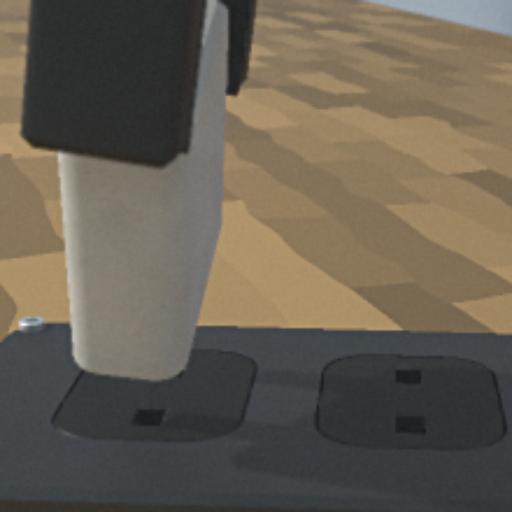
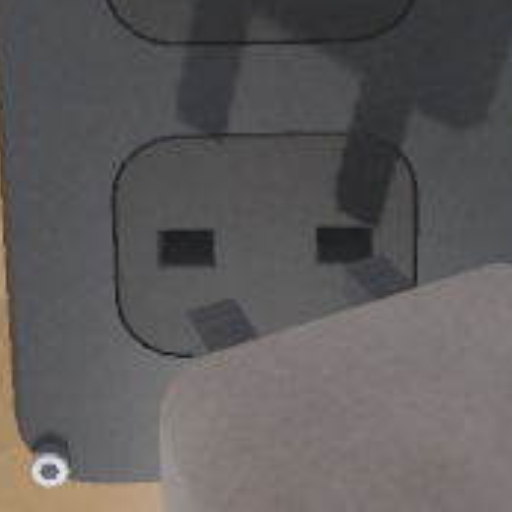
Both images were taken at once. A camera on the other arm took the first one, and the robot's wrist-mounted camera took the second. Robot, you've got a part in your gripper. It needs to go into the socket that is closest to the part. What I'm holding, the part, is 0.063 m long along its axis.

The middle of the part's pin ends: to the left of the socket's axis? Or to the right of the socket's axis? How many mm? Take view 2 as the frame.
Right, 2 mm
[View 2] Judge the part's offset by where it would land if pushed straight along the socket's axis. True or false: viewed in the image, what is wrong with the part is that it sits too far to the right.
True
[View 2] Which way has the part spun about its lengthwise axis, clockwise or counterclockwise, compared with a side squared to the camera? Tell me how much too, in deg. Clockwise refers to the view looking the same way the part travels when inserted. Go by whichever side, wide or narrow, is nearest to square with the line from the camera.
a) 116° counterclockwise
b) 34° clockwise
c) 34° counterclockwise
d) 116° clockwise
b
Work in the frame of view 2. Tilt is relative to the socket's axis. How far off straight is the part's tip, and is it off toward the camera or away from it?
4°, away from the camera
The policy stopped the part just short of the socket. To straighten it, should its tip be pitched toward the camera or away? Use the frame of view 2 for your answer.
Its tip should be pitched toward the camera.
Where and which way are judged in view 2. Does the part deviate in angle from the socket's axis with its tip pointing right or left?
Left
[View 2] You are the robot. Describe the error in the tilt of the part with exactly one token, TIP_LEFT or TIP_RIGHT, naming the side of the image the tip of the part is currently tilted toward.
TIP_LEFT
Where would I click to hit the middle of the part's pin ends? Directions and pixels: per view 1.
(154, 353)
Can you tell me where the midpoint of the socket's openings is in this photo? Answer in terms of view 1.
(160, 391)
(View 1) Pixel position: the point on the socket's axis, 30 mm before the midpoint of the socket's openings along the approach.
(155, 237)
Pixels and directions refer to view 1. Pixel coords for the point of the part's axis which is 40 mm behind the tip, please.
(151, 179)
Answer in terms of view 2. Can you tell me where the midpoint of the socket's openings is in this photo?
(265, 247)
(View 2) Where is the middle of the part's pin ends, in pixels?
(288, 293)
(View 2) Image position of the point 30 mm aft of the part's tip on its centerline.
(432, 479)
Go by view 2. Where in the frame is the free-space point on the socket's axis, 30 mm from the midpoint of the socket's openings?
(279, 445)
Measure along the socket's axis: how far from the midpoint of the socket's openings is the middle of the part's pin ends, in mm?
8 mm
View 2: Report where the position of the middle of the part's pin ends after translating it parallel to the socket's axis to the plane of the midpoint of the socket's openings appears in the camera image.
(283, 249)
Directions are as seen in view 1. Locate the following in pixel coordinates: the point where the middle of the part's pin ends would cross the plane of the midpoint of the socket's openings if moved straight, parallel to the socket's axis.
(155, 396)
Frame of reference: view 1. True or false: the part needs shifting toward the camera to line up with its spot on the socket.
False
